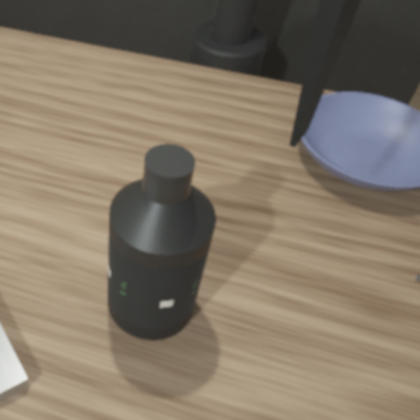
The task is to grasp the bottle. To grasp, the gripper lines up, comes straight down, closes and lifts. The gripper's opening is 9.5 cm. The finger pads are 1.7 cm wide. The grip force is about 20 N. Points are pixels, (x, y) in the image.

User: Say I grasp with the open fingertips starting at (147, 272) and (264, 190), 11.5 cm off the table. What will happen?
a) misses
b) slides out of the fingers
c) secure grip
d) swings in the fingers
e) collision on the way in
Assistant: a
